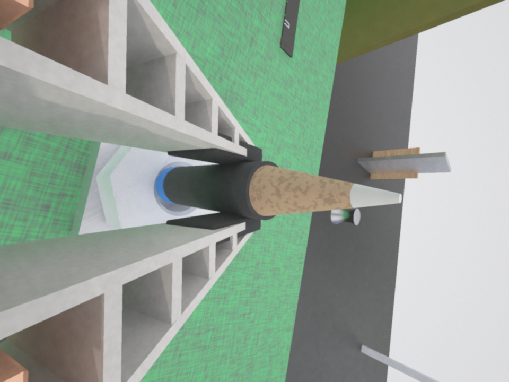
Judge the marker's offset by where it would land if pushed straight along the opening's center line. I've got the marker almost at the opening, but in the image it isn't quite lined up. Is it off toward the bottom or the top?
top
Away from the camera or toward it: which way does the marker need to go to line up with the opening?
away
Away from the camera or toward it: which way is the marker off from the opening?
toward
